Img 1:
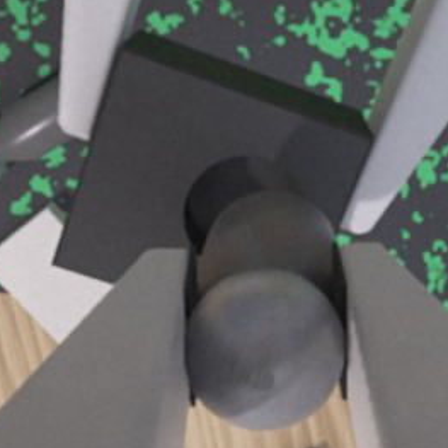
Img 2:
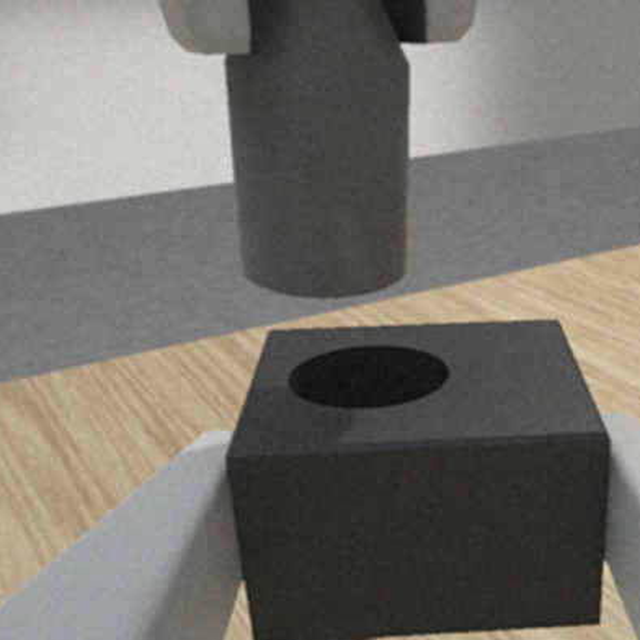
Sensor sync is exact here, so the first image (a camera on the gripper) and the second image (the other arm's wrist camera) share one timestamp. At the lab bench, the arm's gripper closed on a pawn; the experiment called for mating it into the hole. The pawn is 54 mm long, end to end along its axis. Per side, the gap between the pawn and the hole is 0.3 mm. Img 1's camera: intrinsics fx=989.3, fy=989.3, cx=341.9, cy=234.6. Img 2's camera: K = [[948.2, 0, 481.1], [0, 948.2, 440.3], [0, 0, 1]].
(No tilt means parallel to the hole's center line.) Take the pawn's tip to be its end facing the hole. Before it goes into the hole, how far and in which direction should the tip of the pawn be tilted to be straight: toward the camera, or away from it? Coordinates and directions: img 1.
4° toward the camera

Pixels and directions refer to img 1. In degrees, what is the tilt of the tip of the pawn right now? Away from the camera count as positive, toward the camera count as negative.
+4°

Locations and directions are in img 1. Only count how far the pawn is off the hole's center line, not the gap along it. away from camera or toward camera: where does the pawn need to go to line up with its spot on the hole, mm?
toward camera, 2 mm

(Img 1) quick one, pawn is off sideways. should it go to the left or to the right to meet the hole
to the left

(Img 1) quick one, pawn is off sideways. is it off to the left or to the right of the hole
to the right

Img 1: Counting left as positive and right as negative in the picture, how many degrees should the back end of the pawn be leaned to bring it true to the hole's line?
-2°

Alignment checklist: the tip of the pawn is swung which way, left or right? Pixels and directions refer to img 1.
right

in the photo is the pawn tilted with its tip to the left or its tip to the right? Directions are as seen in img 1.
right
